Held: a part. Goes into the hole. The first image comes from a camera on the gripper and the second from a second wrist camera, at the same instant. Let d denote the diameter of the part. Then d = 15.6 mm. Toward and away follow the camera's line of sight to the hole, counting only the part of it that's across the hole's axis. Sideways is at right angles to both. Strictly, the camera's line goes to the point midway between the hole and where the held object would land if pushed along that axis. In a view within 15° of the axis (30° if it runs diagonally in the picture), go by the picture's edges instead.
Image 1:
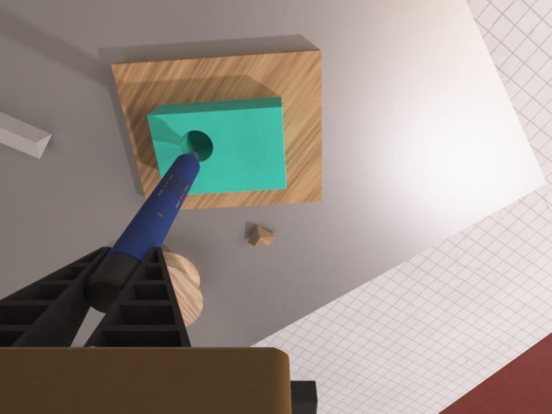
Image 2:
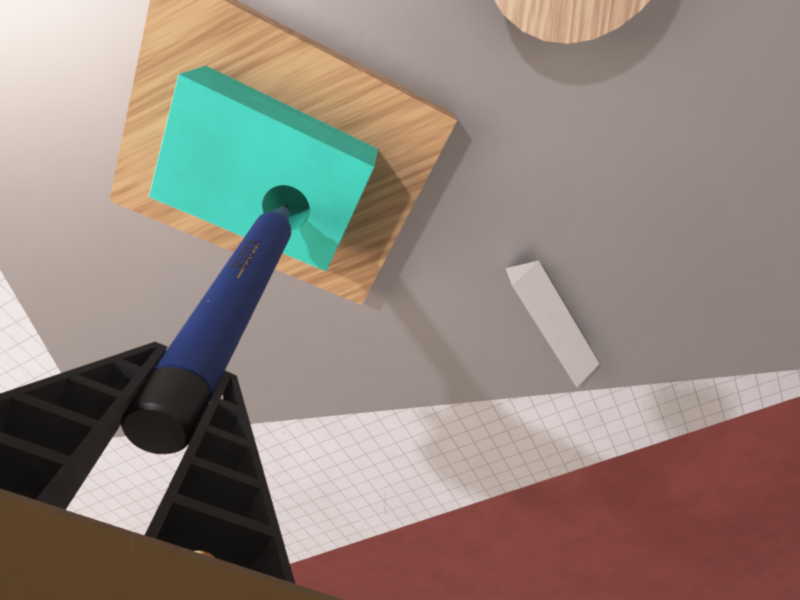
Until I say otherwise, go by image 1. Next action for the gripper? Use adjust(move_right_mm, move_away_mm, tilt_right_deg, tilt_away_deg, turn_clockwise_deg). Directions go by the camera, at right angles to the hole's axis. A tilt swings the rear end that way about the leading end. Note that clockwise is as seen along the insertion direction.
adjust(-1.4, -1.8, 0, 0, 0)
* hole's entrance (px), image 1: [196, 146]
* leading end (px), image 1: [196, 150]
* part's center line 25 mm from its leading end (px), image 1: [188, 163]
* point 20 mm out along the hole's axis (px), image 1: [190, 156]
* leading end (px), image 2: [286, 205]
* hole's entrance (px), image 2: [286, 208]
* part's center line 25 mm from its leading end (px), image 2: [275, 226]
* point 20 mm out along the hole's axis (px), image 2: [276, 224]
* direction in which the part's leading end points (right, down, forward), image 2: [0.01, -0.50, 0.86]
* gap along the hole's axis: 2 mm
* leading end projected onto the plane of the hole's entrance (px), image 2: [287, 204]
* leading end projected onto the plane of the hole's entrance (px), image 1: [197, 149]
